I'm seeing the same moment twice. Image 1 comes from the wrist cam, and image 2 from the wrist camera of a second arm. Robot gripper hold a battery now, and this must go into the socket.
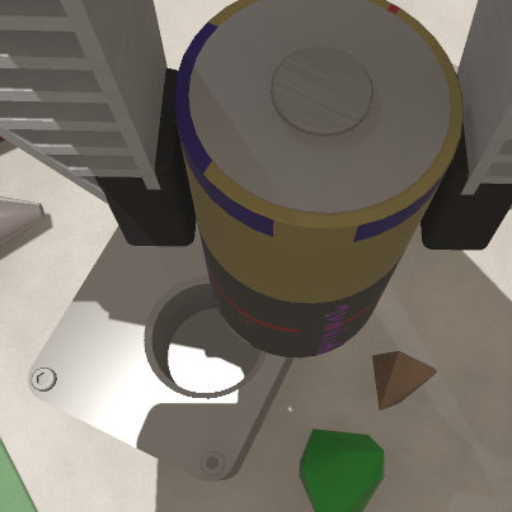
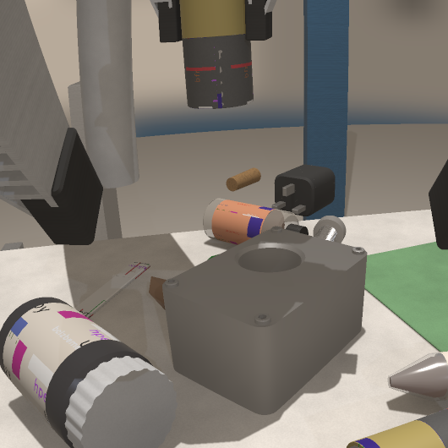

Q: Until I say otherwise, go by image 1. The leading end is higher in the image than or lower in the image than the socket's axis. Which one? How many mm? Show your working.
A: Leading end at (296, 274), socket at (207, 335)
Gap along the axis ≈ 80.4 mm
Pushed straight in, it lands at (288, 346)
Its miss has a component of 10.1 px down in the image
Scale that way ≈ 3.27 px/mm
Offset = 10.1 / 3.27 = 3.1 mm
Answer: lower, 3.1 mm
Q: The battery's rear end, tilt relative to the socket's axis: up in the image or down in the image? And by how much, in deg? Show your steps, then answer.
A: Leading end at (296, 274)
50 mm back along its center line: (314, 143)
If it were straight, that would be at (308, 166)
The difference has a component of 23.7 px up in the image
At about 7.13 px/mm, that's 23.7 / 7.13 = 3.3 mm
Its rear end leans asin(3.3 / 50) = 4° that way, so its leading end points down in the image
Answer: up, 4°
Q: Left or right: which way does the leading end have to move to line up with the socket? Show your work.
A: Leading end at (296, 274), socket at (207, 335)
Gap along the axis ≈ 80.4 mm
Pushed straight in, it lands at (288, 346)
Its miss has a component of 81.4 px right
Scale that way ≈ 3.32 px/mm
Offset = 81.4 / 3.32 = 24.5 mm
Answer: left
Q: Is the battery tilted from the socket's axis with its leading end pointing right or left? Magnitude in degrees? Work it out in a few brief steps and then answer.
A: Leading end at (296, 274)
50 mm back along its center line: (314, 143)
If it were straight, that would be at (308, 166)
The difference has a component of 6.3 px right
At about 7.87 px/mm, that's 6.3 / 7.87 = 0.8 mm
Its rear end leans asin(0.8 / 50) = 1° that way, so its leading end points left
Answer: left, 1°
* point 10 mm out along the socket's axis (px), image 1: (204, 329)
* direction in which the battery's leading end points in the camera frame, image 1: [-0.09, 0.38, 0.92]
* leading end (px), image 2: (220, 103)
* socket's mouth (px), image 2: (269, 256)
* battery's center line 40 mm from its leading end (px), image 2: (215, 23)
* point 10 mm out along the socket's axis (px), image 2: (269, 239)
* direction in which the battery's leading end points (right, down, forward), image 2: [0.04, 0.89, 0.45]
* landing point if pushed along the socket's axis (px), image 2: (227, 251)
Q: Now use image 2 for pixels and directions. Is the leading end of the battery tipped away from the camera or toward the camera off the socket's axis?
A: away
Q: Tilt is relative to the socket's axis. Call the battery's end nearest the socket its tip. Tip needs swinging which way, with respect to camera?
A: Toward the camera.
